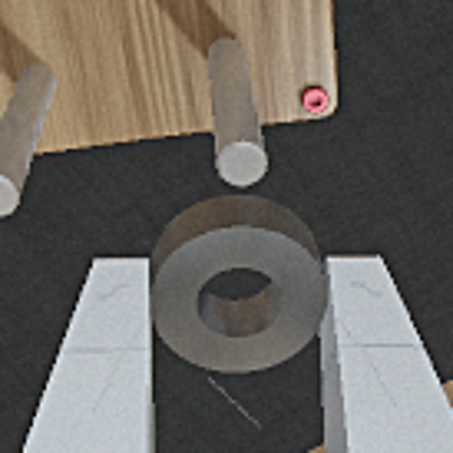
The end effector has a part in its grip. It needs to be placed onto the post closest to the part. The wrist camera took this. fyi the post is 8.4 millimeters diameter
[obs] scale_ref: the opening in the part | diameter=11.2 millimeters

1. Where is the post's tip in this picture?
(242, 165)
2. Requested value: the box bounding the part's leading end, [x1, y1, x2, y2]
[151, 193, 318, 333]
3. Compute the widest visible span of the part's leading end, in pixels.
167 px
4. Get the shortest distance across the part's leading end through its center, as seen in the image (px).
139 px
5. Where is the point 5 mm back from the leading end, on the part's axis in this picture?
(237, 287)
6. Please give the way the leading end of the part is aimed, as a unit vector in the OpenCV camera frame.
[-0.01, -0.58, 0.82]
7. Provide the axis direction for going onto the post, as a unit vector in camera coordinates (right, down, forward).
[-0.01, -0.58, 0.82]
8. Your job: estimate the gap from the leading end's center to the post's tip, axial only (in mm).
29.7 mm
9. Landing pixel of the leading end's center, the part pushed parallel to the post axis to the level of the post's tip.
(225, 169)
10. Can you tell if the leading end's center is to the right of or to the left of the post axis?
Left
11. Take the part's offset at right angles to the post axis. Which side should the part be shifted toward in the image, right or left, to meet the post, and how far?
Right, 2.8 mm
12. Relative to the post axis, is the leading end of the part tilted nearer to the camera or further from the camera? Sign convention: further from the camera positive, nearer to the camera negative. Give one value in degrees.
0
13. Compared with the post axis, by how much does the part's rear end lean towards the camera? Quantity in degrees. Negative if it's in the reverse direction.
0
